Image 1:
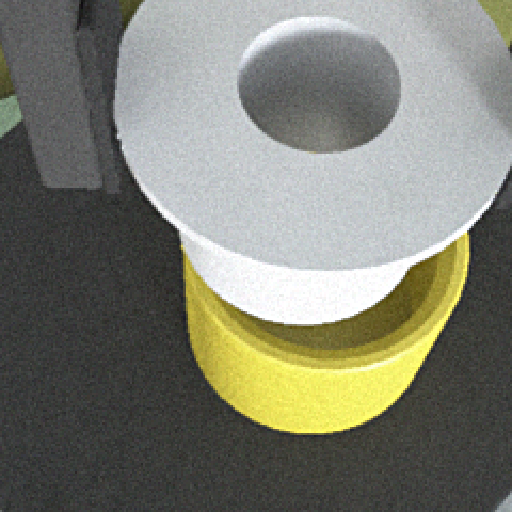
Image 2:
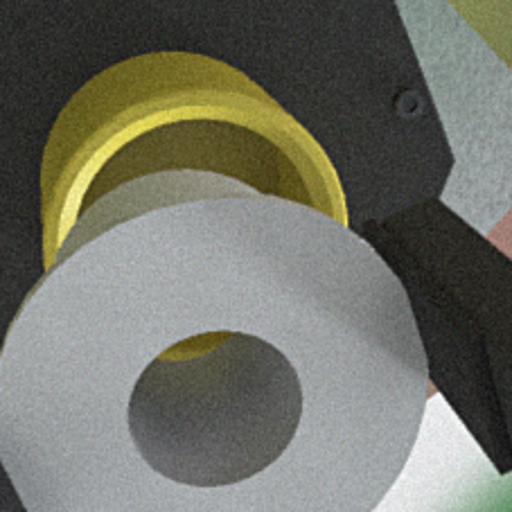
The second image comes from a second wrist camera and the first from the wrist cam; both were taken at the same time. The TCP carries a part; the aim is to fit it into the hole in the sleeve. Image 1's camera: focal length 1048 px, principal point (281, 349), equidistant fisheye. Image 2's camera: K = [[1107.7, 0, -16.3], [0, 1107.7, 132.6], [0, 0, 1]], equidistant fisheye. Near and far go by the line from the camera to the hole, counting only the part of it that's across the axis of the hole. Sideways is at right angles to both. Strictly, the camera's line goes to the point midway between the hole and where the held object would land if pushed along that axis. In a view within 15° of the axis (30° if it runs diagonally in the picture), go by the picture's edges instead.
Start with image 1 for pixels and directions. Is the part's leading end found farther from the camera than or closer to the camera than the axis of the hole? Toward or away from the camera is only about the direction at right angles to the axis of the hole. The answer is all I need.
Closer
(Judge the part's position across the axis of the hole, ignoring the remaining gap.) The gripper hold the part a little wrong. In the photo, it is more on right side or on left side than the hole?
Left side
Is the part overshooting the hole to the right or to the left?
left
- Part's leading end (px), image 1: (300, 208)
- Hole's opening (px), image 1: (327, 235)
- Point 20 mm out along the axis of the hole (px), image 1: (345, 159)
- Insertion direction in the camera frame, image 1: [-0.06, 0.33, 0.94]
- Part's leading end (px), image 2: (179, 296)
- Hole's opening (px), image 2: (198, 244)
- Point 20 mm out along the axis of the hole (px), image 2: (225, 305)
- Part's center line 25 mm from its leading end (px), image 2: (211, 396)
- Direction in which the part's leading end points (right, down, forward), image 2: [0.04, -0.23, 0.97]
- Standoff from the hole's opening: 9.9 mm
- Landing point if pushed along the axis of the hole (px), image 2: (169, 267)
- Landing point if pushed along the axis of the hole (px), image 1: (294, 242)
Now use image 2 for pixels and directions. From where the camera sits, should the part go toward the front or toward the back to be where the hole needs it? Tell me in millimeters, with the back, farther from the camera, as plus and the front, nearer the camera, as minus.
-1.3 mm
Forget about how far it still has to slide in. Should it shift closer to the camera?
Yes
